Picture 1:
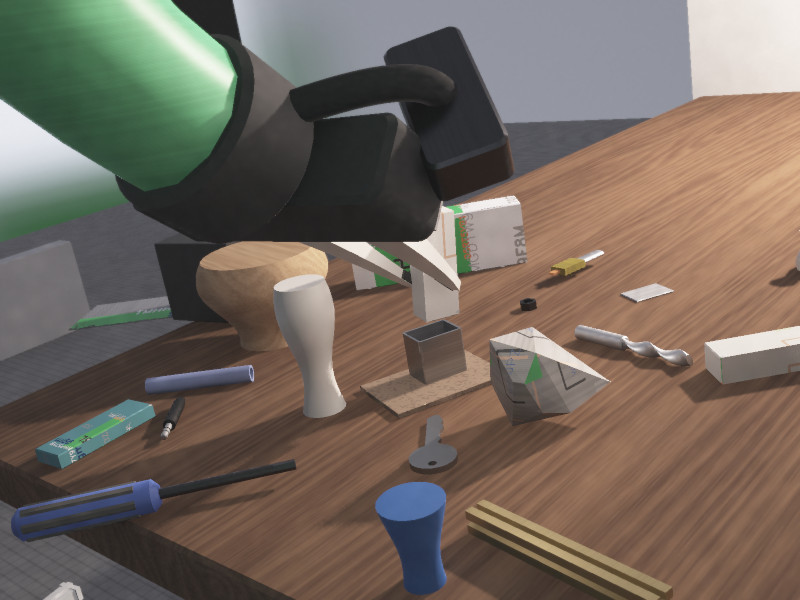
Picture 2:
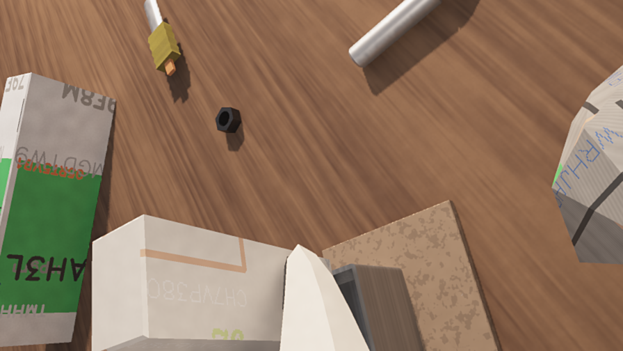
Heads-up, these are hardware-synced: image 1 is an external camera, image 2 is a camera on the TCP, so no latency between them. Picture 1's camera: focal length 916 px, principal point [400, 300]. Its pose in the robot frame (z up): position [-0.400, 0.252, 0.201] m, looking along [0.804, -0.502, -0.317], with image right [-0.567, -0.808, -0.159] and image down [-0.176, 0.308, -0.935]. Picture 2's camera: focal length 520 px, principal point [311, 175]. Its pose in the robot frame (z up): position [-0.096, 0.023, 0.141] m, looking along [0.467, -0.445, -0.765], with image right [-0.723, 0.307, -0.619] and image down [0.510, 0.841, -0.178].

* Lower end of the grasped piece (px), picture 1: [436, 314]
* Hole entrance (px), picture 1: [431, 330]
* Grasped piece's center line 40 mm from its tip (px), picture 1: [431, 243]
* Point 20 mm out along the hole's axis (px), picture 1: [426, 295]
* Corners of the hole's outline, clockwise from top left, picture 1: [404, 332], [442, 320], [458, 328], [419, 341]
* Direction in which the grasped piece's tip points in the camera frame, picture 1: [0.07, 0.93, 0.35]
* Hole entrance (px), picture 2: [335, 322]
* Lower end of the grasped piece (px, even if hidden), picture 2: [315, 307]
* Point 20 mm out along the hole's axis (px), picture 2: [284, 326]
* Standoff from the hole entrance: 8 mm
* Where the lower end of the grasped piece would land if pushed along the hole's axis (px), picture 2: [334, 306]
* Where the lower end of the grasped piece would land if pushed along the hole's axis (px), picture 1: [438, 328]

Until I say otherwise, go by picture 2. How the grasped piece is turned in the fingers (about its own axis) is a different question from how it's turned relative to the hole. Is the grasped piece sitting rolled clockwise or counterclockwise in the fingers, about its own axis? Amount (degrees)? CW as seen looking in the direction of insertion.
Clockwise, 27.8°

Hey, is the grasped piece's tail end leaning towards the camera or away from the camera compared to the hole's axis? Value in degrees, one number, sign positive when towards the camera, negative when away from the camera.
3.1

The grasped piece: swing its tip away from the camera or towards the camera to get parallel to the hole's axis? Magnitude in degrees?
Towards, 3.1°

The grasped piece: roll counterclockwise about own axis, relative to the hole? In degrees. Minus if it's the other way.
0.9

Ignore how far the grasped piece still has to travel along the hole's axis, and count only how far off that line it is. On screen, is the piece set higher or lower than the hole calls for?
higher

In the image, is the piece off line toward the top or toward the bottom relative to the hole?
Toward the top
